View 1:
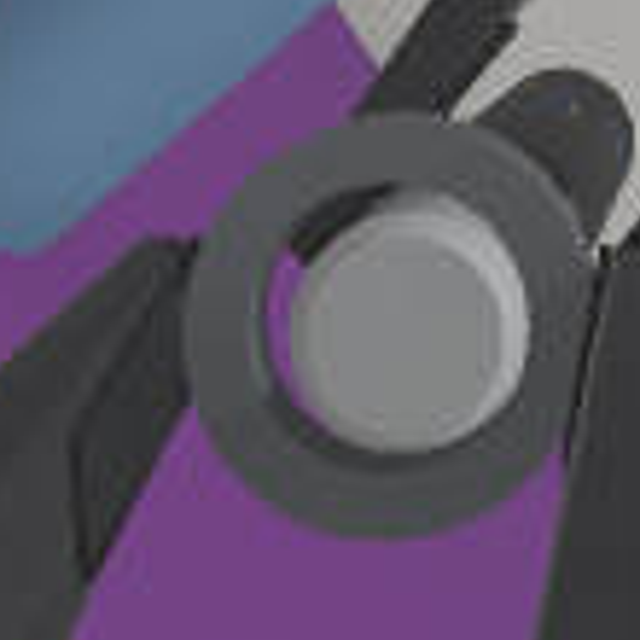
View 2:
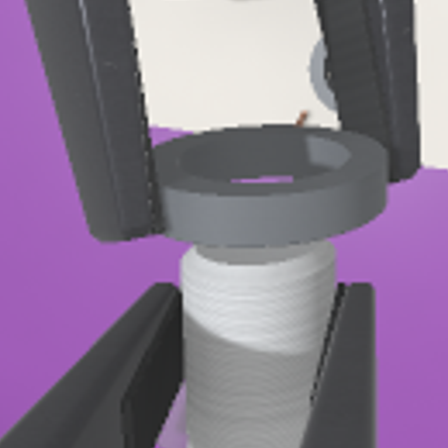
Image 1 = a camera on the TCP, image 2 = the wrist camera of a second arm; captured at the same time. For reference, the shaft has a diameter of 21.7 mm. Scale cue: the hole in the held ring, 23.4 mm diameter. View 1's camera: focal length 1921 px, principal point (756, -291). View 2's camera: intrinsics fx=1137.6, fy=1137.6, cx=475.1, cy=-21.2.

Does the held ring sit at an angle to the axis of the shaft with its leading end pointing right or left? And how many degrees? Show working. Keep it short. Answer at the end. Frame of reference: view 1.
Leading end at (402, 311)
10 mm back along its center line: (378, 336)
If it were straight, that would be at (380, 337)
The difference has a component of 1.3 px left
At about 12.34 px/mm, that's 1.3 / 12.34 = 0.1 mm
Its back end leans asin(0.1 / 10) = 1° that way, so its leading end points right
=> 1° right

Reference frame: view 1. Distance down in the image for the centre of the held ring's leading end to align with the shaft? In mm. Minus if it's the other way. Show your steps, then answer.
Leading end at (402, 311), shaft at (404, 338)
Gap along the axis ≈ 6.8 mm
Pushed straight on, it lands at (415, 296)
Its miss has a component of 42.1 px up in the image
Scale that way ≈ 11.46 px/mm
Offset = 42.1 / 11.46 = 3.7 mm
=> +3.7
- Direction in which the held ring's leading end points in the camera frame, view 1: [0.01, 0.11, 0.99]
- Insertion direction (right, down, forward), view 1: [-0.01, 0.11, 0.99]
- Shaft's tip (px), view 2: (258, 241)
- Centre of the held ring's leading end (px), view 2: (264, 203)
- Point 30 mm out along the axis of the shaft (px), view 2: (253, 33)
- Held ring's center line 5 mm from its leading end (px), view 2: (264, 168)
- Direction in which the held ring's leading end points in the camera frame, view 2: [-0.01, 0.99, 0.13]
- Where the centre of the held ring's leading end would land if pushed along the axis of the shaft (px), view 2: (266, 250)

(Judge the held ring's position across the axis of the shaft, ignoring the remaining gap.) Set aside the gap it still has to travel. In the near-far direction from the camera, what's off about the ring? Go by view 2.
It's too near the camera.

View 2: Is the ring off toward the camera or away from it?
toward
